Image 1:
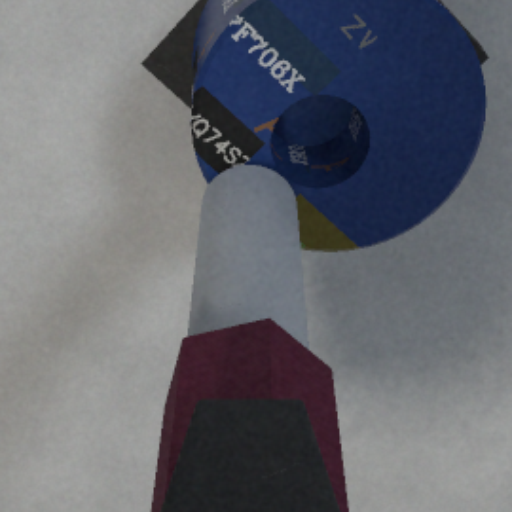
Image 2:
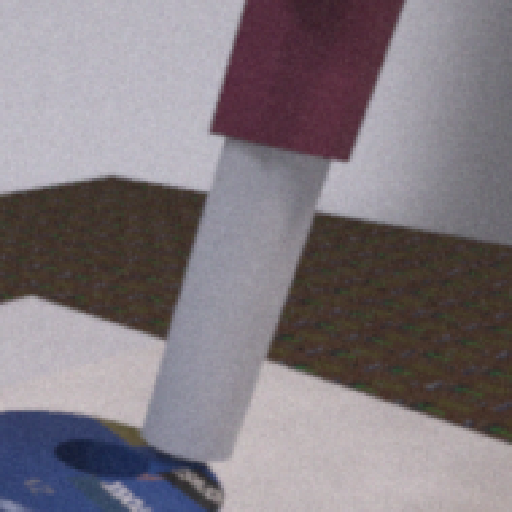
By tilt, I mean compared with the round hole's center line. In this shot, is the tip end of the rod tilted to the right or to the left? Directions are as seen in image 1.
It's tilted to the right.
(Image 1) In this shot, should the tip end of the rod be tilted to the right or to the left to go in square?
It should be tilted to the left.
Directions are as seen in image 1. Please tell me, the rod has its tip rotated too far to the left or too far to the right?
Too far to the right.
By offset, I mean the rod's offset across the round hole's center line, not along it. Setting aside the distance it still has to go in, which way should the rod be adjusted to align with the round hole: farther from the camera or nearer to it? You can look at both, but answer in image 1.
Nearer
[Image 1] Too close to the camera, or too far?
Too far.
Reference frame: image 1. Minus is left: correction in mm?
22 mm
